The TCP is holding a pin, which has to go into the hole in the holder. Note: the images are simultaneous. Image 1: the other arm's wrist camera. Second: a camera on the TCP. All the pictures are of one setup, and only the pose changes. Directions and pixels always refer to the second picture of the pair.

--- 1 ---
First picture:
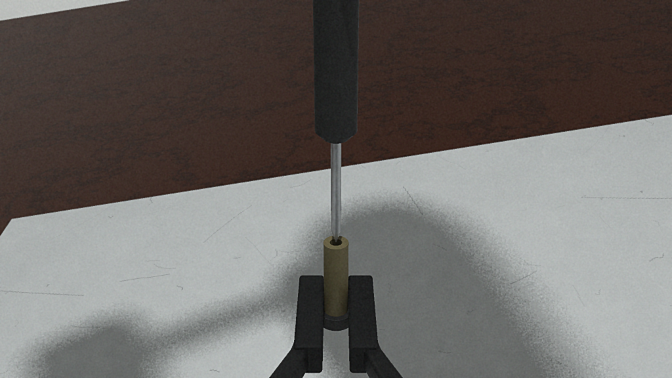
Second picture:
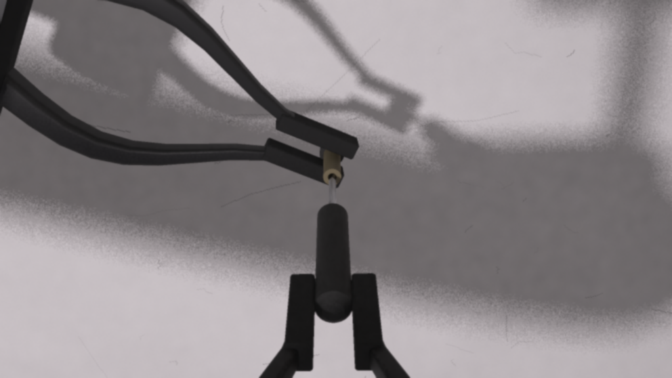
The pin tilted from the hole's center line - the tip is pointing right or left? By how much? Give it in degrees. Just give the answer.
0°
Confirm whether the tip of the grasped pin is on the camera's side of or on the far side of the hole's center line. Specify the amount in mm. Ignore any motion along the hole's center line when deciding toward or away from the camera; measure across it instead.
0.0 mm
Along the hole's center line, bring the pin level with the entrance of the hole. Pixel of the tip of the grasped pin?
(332, 177)
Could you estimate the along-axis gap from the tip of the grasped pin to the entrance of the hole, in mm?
0.2

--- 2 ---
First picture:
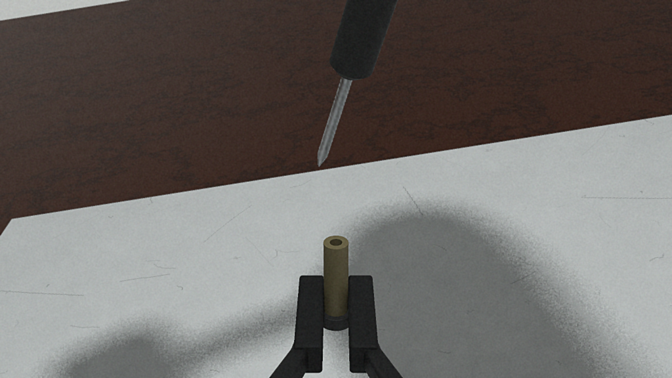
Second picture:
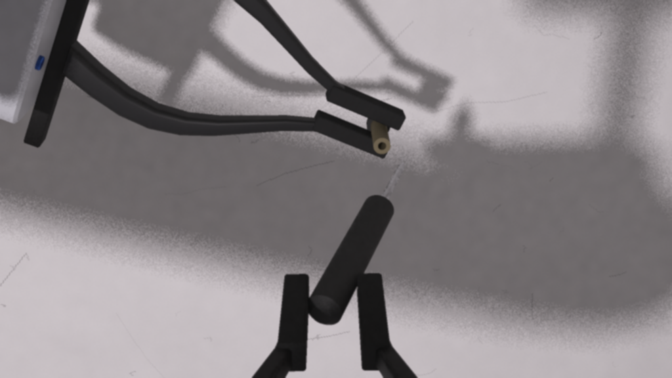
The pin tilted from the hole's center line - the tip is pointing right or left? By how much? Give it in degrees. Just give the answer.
21° right
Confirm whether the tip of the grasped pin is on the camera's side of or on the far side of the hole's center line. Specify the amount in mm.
0.3 mm to the camera's side
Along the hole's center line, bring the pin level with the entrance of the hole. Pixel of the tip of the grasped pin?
(399, 141)
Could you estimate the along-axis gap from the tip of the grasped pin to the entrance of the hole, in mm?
18.5

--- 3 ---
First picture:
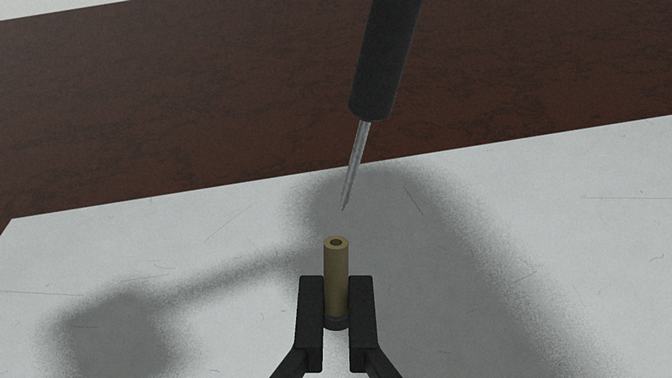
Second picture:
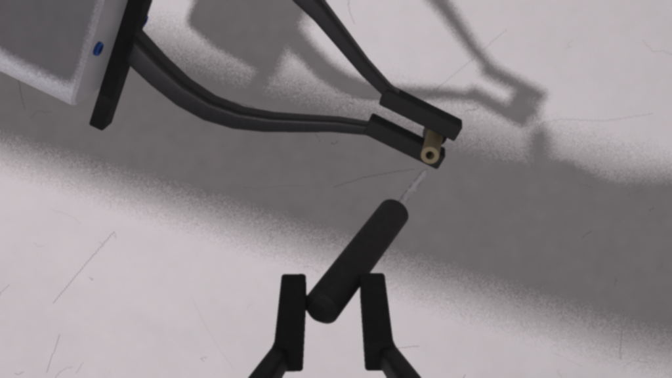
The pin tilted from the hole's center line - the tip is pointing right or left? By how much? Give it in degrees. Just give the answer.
13° right
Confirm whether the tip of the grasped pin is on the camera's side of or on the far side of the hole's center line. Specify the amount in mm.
1.5 mm to the far side
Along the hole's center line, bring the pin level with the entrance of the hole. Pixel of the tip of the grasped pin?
(429, 159)
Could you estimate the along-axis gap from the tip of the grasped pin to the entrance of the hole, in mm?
8.8

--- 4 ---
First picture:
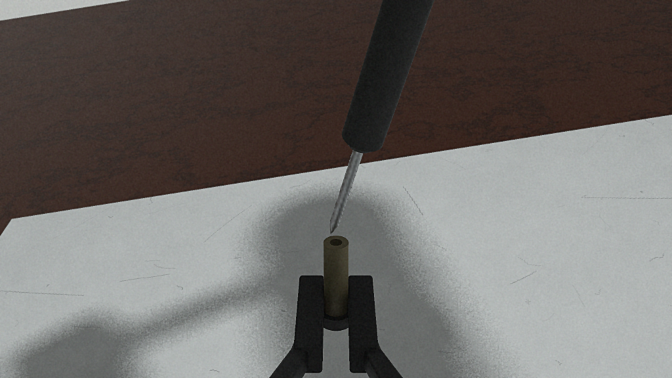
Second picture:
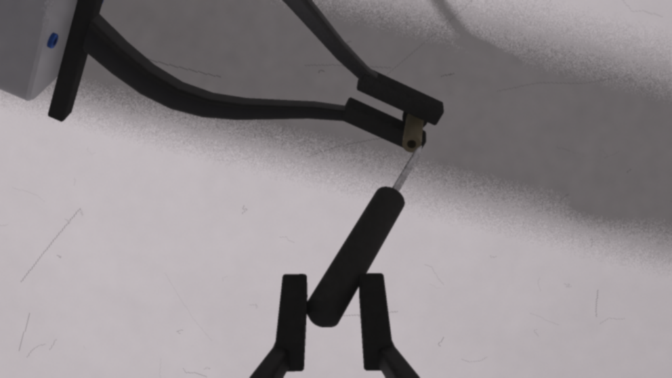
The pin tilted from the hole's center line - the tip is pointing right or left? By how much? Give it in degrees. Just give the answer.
15° right
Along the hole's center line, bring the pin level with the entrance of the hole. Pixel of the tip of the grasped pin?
(421, 145)
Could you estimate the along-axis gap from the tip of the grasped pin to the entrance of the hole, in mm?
0.6

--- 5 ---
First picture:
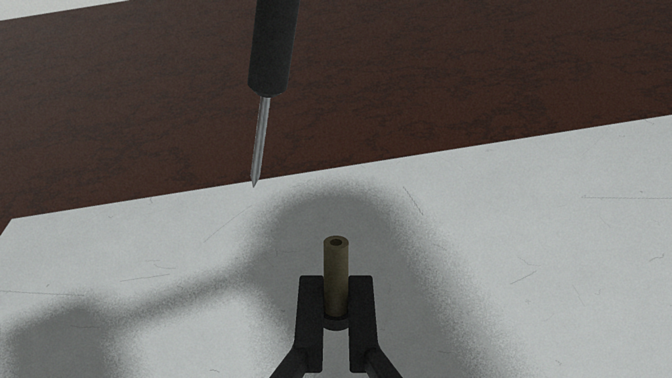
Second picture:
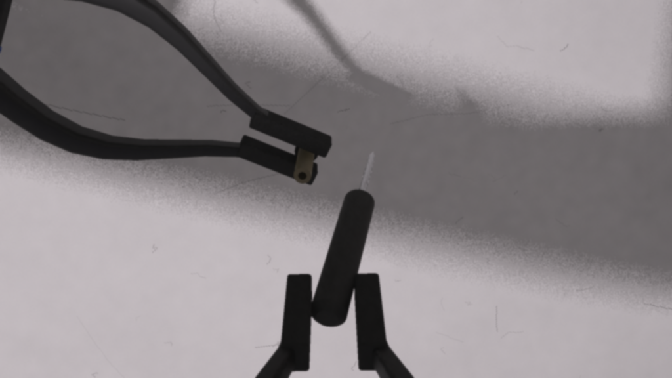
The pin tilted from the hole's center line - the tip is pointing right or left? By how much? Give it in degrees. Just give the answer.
8° right
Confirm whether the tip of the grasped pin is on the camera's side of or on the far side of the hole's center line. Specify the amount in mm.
14.1 mm to the camera's side
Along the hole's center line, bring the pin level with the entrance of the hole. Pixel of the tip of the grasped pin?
(373, 144)
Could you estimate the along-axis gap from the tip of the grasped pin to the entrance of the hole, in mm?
5.9

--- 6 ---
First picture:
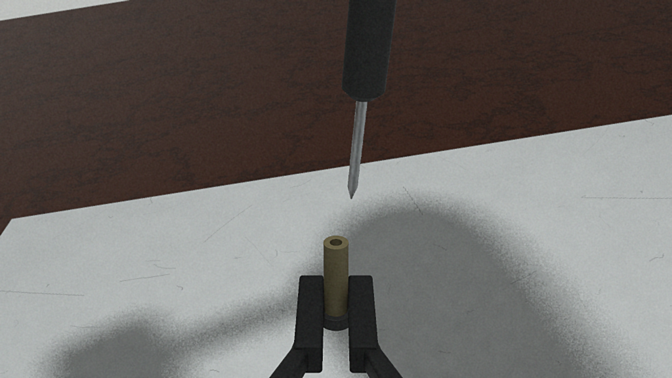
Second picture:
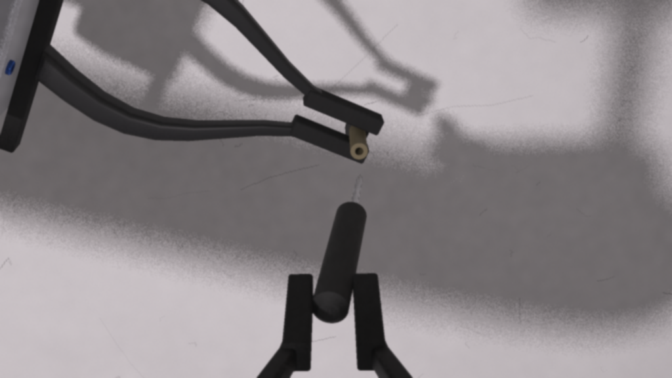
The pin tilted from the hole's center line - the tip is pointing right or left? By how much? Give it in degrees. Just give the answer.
8° right
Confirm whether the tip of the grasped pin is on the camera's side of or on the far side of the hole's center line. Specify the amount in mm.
4.1 mm to the far side
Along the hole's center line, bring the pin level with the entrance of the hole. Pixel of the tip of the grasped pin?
(359, 161)
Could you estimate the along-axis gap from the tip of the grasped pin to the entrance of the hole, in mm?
11.2
